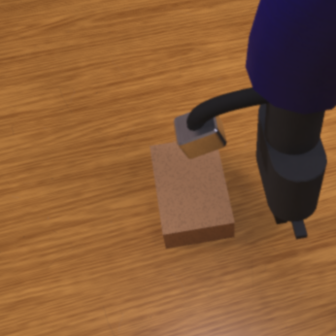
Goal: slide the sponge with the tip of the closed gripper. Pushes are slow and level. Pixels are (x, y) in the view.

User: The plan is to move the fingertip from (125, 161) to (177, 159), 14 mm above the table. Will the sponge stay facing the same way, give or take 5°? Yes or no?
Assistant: No
